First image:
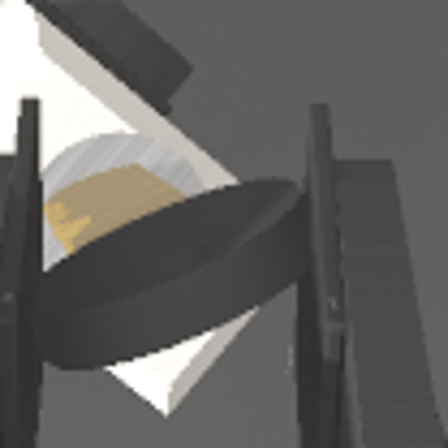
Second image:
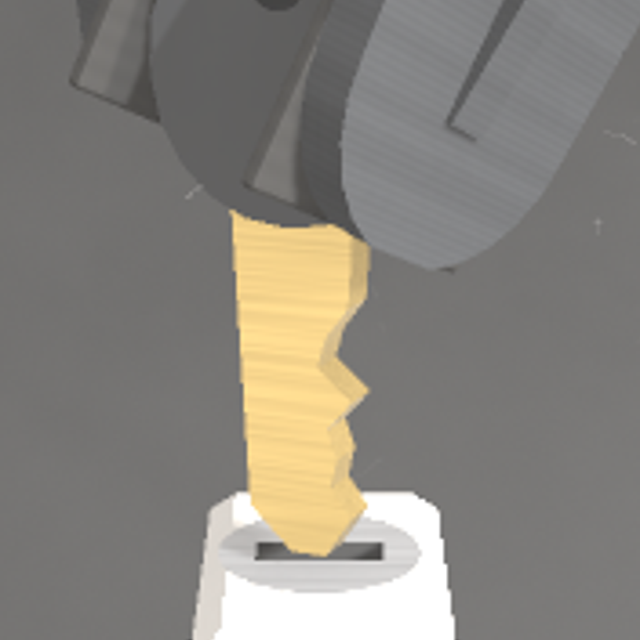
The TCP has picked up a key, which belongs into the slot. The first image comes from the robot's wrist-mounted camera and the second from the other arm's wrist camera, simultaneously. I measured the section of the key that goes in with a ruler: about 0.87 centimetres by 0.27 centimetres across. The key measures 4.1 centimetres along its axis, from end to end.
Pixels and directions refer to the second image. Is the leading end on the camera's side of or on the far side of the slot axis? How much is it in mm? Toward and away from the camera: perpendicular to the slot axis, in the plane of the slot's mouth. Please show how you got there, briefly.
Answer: The second image: leading end at [317, 546], slot at [319, 551]
The first image: leading end at [83, 198], slot at [118, 227]
Let g be the gap along the axis, d the offset away from the second image's camera, and s the offset to the right in the second image
s ≈ -0.2 mm
In the second image it looks 0.3 mm out along the axis: 0.92 g + 0.39 d = 0.3
In the first image it looks -3.3 mm out along the axis: 0.24 g + 0.95 d + 0.18 s = -3.3
Solving: g = 2.0 mm, d = -3.9 mm
Answer: 3.9 mm to the camera's side
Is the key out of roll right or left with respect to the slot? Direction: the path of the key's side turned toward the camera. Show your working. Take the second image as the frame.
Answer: Across its leading end, its midline runs from [300, 544] to [334, 549]
Matched to the slot, that would run from [298, 547] to [336, 545]
So it's rolled about 26° left
Answer: left
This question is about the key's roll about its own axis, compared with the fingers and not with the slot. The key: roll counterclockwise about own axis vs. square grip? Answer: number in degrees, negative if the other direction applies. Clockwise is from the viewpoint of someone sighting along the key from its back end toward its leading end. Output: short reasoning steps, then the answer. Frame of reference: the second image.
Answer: Across its leading end, its midline runs from [300, 544] to [334, 549]
Square in the fingers, that would run from [305, 541] to [329, 551]
So it's rolled about 24° counterclockwise
Answer: +24
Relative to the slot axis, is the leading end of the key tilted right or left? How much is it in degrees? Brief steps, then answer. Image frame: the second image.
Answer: Leading end at [317, 546]
30 mm back along its center line: [296, 99]
If it were straight, that would be at [316, 100]
The difference has a component of 20.0 px left
At about 16.14 px/mm, that's 20.0 / 16.14 = 1.2 mm
Its back end leans asin(1.2 / 30) = 2° that way, so its leading end points right
Answer: 2° right
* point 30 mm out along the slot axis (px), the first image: [189, 312]
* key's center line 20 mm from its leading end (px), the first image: [134, 240]
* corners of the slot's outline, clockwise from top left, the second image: [256, 542], [383, 542], [384, 560], [255, 560]
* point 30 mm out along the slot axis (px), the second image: [319, 121]
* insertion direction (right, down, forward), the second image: [0.00, 0.87, 0.50]
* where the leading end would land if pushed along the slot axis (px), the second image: [317, 573]
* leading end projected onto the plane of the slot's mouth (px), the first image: [80, 193]
